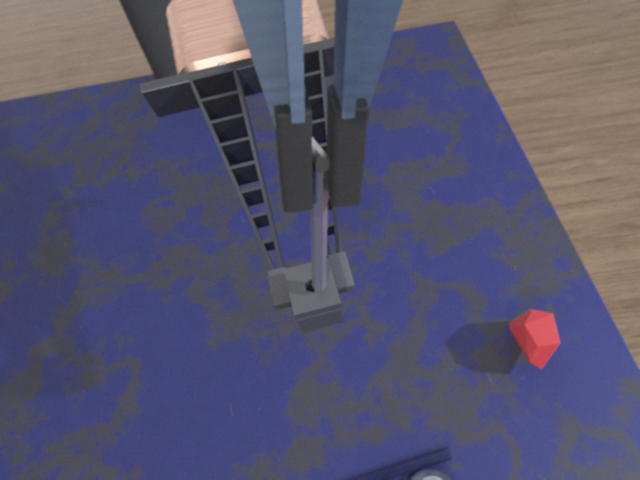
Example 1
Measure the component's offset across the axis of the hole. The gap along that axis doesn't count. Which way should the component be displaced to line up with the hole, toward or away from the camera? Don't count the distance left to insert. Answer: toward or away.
away
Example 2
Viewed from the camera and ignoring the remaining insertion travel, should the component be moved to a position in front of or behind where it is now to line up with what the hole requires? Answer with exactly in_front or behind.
behind
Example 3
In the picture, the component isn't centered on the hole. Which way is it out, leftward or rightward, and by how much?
Rightward, 2.8 mm
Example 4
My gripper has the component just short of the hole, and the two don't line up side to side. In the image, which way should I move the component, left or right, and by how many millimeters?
Left, 2.8 mm
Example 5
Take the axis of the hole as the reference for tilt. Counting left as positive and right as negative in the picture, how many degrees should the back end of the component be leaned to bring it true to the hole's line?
8°
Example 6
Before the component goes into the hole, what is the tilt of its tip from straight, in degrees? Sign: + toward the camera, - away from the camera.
+15°
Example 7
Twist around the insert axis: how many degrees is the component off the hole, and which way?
14°, counterclockwise
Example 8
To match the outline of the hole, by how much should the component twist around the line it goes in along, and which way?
Clockwise, 14°.
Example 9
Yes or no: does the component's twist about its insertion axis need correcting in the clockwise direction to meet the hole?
Yes
